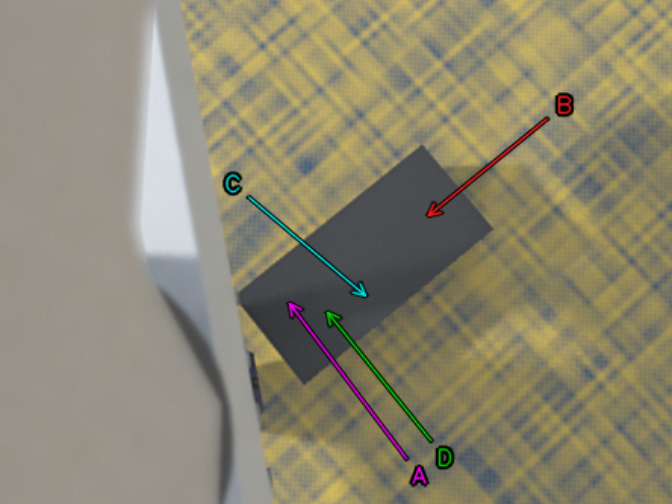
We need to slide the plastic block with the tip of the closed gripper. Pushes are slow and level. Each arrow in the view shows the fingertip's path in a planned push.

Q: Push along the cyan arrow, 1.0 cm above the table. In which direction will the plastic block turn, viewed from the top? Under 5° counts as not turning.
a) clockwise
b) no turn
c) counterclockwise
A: c
